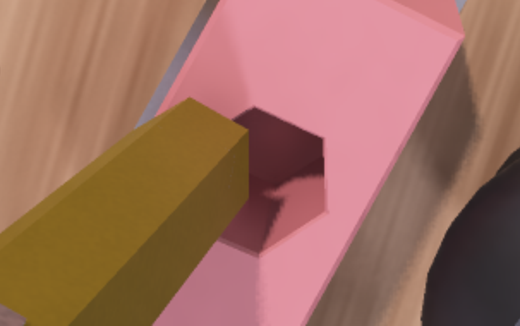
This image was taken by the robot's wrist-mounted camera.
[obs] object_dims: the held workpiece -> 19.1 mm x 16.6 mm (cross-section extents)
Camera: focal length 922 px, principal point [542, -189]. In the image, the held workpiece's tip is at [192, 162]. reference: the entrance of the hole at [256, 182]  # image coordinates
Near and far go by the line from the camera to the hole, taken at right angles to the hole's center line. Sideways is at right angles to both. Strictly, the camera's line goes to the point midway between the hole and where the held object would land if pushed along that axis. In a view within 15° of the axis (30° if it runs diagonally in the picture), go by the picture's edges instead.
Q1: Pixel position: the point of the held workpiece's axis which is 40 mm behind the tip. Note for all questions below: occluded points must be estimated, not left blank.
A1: [38, 317]
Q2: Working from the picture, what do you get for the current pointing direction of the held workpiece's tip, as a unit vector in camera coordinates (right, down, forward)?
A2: [0.00, 0.00, 1.00]
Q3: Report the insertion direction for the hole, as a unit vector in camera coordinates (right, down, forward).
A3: [-0.17, -0.07, 0.98]
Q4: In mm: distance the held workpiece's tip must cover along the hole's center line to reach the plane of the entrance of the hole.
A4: 2 mm
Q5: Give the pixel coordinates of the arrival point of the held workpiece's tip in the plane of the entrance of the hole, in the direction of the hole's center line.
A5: [194, 156]
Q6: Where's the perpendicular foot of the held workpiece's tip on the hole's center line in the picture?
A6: [255, 188]
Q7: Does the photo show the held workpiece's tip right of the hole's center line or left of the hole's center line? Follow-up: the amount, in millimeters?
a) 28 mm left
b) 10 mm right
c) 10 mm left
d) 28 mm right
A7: c
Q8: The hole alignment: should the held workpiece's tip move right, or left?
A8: right
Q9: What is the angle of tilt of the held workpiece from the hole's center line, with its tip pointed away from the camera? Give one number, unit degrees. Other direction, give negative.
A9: 1
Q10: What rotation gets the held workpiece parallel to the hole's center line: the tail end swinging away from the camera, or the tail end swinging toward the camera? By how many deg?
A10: away, 1 deg
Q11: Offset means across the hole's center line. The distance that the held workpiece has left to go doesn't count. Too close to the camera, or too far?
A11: Too close.
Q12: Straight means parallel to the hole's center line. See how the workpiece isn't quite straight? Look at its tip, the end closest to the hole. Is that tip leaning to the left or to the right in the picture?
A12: Right
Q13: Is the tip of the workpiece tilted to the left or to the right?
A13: The tip is tilted to the right.
